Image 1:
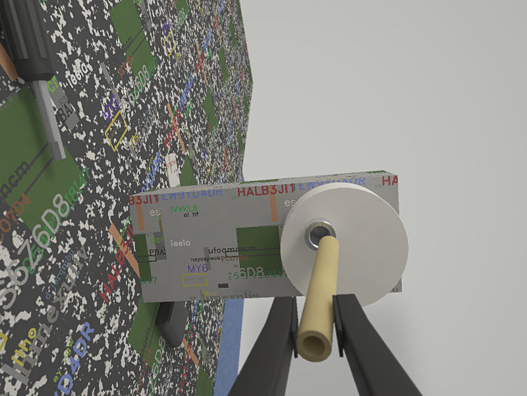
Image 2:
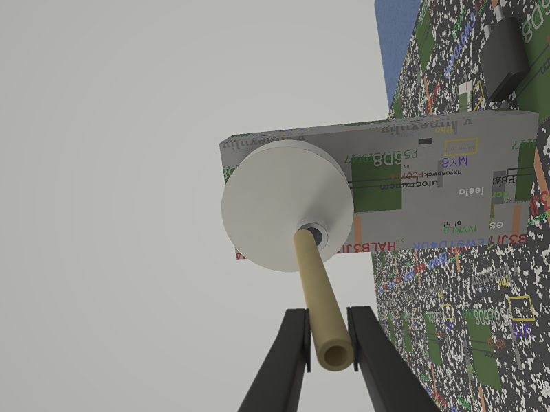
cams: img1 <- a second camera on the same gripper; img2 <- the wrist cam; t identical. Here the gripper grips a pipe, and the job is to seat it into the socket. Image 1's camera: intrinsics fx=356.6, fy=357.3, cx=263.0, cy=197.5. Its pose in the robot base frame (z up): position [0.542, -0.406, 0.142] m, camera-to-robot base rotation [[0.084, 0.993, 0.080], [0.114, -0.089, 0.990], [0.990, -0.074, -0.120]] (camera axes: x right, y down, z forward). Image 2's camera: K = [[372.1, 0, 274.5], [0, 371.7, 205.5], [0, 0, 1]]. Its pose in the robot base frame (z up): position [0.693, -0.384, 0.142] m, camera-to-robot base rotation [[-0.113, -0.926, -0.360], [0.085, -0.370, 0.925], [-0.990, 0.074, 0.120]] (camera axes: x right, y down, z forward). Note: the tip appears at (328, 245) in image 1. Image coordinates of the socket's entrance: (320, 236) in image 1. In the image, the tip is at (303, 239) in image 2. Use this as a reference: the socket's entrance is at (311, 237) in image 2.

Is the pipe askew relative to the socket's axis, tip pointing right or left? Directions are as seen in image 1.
Right
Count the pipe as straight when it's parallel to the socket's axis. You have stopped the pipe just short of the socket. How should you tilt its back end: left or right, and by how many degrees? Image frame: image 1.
Right, 7°
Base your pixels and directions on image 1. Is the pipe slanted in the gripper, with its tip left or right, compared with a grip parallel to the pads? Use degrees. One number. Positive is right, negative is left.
+7
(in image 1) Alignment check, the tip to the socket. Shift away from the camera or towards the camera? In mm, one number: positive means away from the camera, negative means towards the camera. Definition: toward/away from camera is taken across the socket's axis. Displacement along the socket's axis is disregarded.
-4
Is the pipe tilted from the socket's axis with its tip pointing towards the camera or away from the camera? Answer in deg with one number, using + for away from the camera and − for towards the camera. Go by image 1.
-1
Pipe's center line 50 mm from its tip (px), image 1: (323, 278)
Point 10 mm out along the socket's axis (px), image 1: (321, 240)
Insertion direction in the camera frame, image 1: [0.11, -0.15, 0.98]
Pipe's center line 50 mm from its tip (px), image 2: (313, 276)
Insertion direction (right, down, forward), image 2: [0.09, -0.31, 0.95]
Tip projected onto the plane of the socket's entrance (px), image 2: (303, 233)
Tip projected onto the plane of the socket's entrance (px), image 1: (327, 241)
